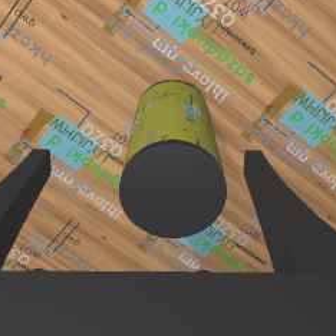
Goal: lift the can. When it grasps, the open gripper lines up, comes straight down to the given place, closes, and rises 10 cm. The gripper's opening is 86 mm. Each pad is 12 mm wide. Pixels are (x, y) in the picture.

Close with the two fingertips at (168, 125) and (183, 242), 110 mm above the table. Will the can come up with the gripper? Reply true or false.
true
